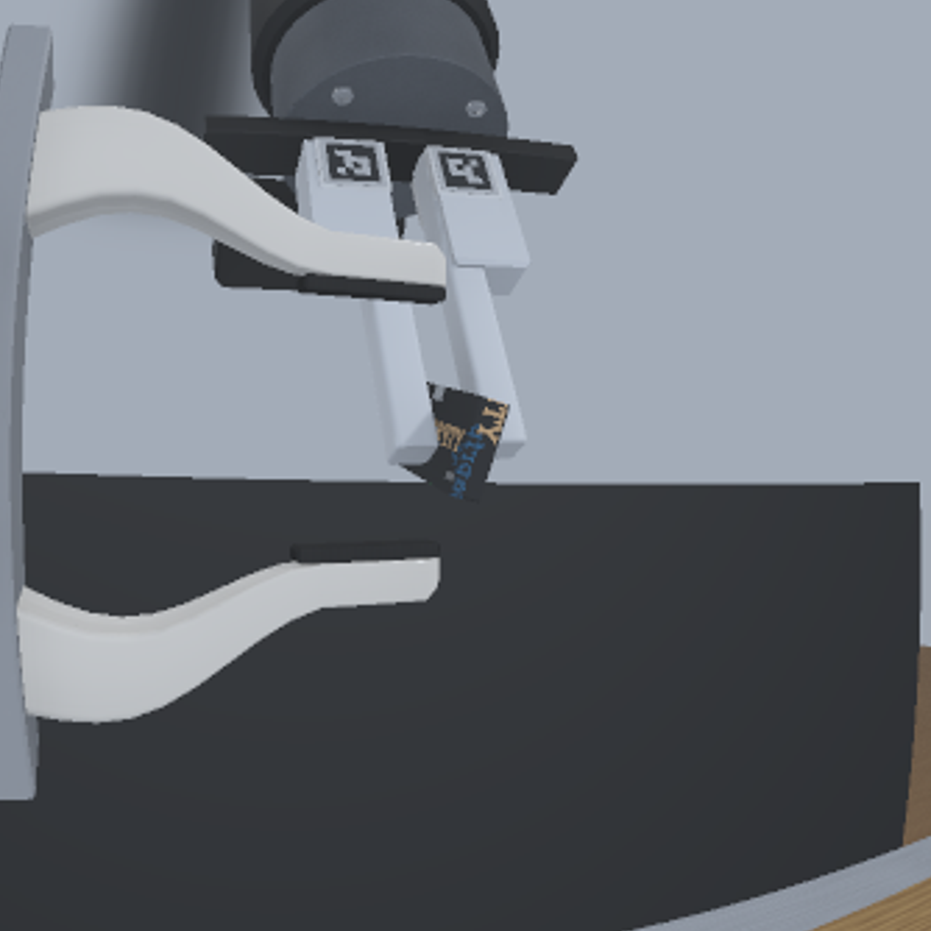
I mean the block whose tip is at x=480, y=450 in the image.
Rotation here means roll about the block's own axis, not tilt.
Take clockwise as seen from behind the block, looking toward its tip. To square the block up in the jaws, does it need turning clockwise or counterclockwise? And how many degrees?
clockwise, 17.8°

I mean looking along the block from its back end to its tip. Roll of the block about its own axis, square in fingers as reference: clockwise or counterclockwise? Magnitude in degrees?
counterclockwise, 17.8°

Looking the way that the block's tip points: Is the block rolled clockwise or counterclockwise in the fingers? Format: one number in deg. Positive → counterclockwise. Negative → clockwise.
+17.8
